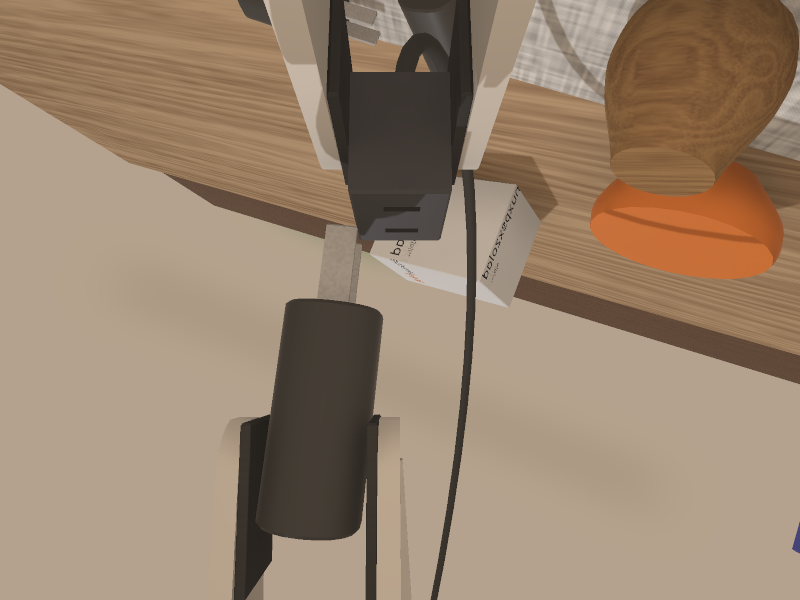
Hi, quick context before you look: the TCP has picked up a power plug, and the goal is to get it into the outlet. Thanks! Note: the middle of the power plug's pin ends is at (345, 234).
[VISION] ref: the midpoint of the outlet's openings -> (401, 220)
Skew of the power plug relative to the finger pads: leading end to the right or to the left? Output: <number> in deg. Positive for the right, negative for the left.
6

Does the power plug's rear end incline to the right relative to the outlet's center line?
No

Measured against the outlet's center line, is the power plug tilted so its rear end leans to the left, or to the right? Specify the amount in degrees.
Left, 6°

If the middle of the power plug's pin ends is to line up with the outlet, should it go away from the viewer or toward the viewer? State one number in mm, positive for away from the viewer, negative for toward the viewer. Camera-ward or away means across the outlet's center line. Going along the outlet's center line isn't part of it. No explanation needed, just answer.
-5.2

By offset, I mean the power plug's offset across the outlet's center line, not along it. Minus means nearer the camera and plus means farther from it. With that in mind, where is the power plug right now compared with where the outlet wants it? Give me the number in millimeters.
+5.2 mm

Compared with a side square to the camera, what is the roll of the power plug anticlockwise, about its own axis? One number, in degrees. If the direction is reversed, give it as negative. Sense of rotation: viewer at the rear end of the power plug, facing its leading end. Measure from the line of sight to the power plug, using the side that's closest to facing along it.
8

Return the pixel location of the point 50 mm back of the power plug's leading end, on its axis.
(316, 472)

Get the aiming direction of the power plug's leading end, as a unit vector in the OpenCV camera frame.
[0.10, -0.98, 0.17]

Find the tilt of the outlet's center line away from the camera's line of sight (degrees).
70°

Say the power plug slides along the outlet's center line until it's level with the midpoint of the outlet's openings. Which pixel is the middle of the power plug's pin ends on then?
(345, 227)

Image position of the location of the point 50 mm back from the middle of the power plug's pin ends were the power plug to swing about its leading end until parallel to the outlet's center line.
(340, 475)
